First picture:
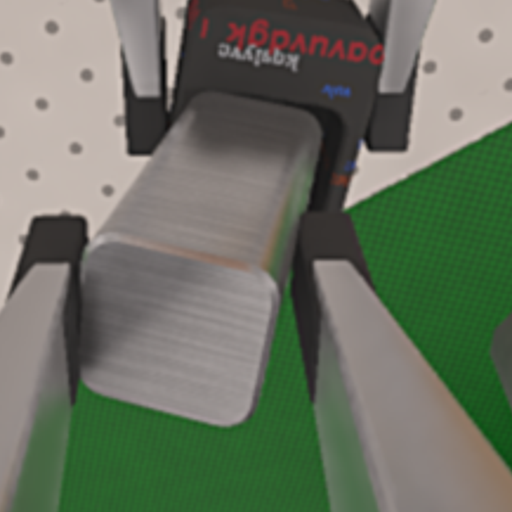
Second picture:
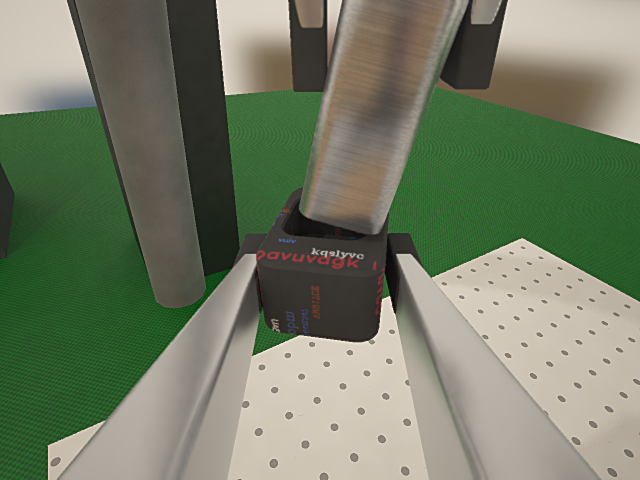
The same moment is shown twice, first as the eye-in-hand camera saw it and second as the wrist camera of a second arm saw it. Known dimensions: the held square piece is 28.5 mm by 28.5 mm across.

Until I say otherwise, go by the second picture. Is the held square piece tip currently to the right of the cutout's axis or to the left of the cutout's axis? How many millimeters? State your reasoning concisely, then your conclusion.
Tip at [342, 206], cutout at [328, 216]
Gap along the axis ≈ 5.3 mm
Pushed straight in, it lands at [342, 220]
Its miss has a component of 14.3 px to the right
Scale that way ≈ 2.73 px/mm
Offset = 14.3 / 2.73 = 5.2 mm
=> 5.2 mm right

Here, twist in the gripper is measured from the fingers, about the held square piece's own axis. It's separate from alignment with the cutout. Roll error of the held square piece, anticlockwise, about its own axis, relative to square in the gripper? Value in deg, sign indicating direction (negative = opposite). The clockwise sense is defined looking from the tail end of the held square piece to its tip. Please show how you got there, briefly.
Across its tip, its midline runs from [306, 197] to [379, 216]
Square in the fingers, that would run from [305, 199] to [378, 213]
So it's rolled about 8° clockwise
=> -8

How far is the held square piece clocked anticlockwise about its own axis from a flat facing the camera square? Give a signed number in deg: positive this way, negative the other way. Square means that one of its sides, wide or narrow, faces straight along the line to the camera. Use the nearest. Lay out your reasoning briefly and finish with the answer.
Across its tip, its midline runs from [306, 197] to [379, 216]
Square to the camera, that would run from [306, 196] to [379, 217]
So it's rolled about 2° anticlockwise
=> 2

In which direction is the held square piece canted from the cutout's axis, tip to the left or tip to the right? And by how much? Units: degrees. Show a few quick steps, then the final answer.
Tip at [342, 206]
50 mm back along its center line: [386, 55]
If it were straight, that would be at [345, 48]
The difference has a component of 40.9 px to the right
At about 3.61 px/mm, that's 40.9 / 3.61 = 11.3 mm
Its tail end leans asin(11.3 / 50) = 13° that way, so its tip points to the left
=> 13 deg left

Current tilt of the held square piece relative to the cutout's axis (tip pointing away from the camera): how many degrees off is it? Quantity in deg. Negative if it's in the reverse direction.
4

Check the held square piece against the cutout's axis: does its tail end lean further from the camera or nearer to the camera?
nearer

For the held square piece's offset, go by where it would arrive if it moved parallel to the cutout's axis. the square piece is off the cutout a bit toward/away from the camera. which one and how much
toward, 3.0 mm
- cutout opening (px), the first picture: [268, 164]
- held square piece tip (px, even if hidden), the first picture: [246, 162]
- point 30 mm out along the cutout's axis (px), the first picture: [281, 235]
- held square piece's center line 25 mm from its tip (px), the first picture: [224, 212]
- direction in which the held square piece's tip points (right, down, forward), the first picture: [0.23, -0.41, 0.88]
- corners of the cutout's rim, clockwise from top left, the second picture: [299, 196], [371, 201], [364, 240], [279, 233]
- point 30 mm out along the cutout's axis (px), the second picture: [327, 135]
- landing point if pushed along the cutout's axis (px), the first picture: [245, 151]

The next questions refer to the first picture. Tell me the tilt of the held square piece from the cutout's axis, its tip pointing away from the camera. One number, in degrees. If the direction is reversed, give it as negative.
6

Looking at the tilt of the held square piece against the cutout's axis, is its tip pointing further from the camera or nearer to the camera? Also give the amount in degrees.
6 deg further
